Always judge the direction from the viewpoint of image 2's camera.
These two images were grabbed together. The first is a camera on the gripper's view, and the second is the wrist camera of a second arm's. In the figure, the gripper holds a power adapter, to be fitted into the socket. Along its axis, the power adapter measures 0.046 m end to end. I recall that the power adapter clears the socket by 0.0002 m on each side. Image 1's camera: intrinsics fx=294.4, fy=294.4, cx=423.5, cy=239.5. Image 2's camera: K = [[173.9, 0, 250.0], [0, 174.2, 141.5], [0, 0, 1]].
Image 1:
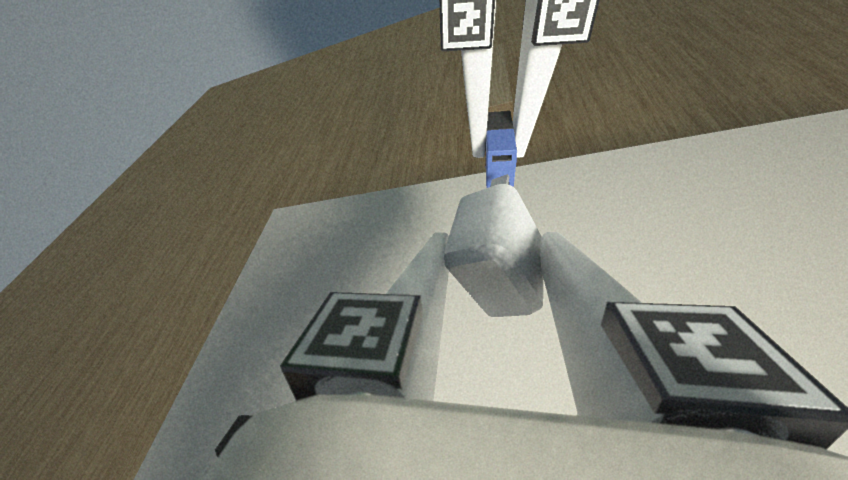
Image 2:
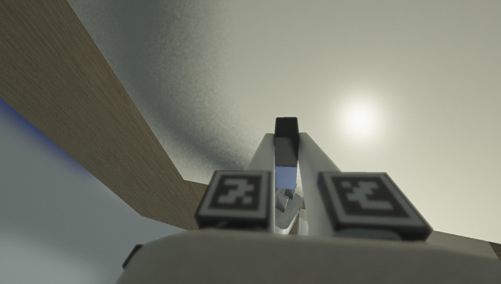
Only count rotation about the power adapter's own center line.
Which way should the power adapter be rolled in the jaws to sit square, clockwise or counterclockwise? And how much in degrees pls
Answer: counterclockwise, 28°

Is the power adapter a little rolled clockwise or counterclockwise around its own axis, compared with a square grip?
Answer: clockwise
